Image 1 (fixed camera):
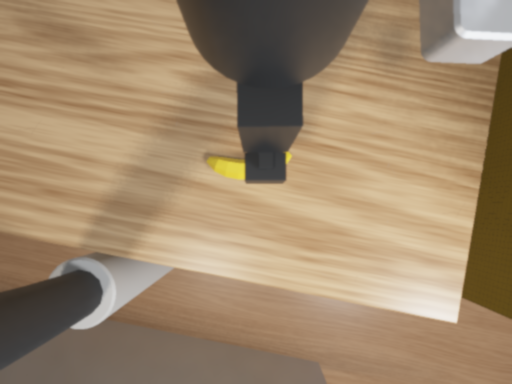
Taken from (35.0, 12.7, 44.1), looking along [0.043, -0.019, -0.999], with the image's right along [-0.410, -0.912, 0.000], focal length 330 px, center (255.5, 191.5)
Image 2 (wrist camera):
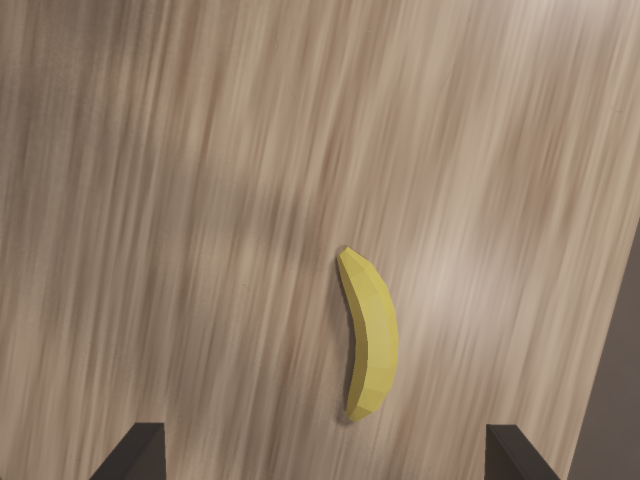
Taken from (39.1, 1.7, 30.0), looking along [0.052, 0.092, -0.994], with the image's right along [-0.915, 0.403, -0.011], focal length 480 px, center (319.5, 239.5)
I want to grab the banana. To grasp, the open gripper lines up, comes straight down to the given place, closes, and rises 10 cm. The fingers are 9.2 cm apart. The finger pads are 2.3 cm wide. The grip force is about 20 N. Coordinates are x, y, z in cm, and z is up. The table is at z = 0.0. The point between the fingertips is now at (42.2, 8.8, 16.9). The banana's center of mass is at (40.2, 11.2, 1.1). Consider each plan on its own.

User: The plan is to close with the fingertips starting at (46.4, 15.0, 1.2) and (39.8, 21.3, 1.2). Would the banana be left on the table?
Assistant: Yes

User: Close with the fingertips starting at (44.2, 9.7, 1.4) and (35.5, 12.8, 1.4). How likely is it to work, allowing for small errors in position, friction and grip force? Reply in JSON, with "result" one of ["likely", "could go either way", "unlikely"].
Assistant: {"result": "could go either way"}

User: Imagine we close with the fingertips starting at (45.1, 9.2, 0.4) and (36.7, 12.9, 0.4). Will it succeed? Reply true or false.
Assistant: true
